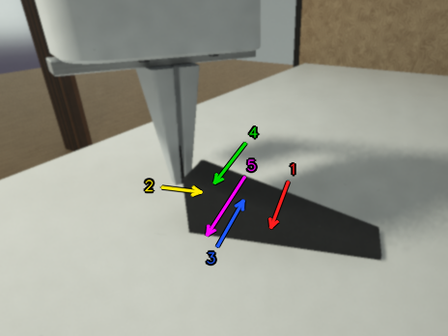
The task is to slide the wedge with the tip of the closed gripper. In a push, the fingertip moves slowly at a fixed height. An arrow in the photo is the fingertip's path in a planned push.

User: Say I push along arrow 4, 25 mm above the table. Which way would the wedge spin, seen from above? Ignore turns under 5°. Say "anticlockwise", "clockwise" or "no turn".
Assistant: anticlockwise

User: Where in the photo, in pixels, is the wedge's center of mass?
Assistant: [259, 211]

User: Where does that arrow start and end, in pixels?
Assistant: From [245, 143] to [214, 182]
